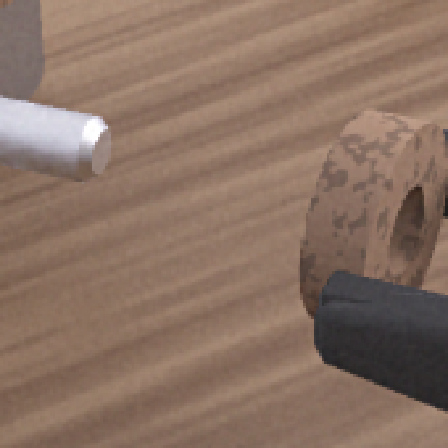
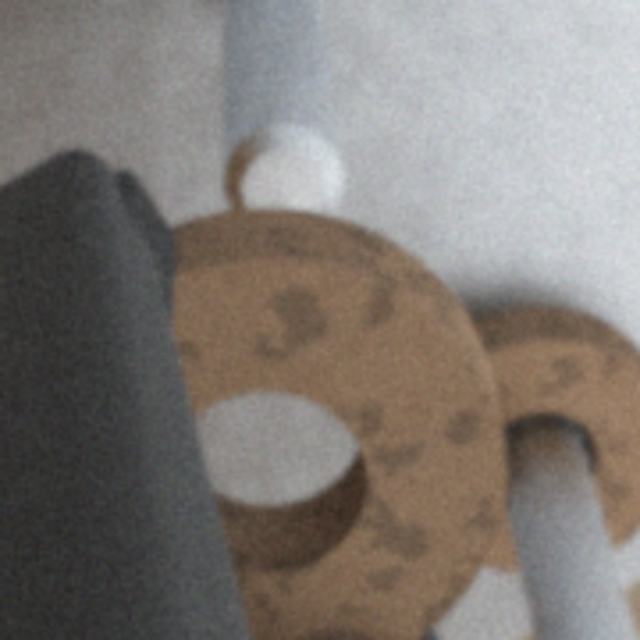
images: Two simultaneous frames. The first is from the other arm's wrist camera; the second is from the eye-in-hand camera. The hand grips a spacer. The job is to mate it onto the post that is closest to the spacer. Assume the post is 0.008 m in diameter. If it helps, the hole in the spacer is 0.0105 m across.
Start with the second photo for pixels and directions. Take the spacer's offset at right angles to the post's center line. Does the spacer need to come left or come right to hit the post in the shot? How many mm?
Right, 1 mm
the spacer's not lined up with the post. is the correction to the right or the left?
to the right
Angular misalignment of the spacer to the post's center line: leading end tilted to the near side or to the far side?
Far side
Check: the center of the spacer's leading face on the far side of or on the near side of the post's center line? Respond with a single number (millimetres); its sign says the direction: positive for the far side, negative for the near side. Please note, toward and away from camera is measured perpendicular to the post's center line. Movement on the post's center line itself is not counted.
1
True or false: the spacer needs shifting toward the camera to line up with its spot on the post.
True
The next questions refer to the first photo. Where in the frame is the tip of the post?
(101, 152)
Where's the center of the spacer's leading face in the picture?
(344, 215)
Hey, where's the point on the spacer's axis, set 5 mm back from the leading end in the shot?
(384, 226)
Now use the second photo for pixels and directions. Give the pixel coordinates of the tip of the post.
(283, 188)
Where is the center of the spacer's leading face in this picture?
(267, 420)
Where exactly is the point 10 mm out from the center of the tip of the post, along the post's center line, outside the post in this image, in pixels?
(286, 250)
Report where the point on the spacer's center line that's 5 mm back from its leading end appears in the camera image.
(266, 461)
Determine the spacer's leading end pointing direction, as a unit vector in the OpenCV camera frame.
[0.03, -0.48, 0.87]
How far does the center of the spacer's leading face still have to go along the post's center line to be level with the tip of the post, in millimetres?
30 mm
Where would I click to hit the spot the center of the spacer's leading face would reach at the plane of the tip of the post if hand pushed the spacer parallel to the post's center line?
(261, 201)
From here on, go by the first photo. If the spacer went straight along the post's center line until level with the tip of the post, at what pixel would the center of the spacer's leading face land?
(102, 163)
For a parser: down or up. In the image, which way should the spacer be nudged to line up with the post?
up
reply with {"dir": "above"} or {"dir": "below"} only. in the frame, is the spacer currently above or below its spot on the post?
{"dir": "below"}
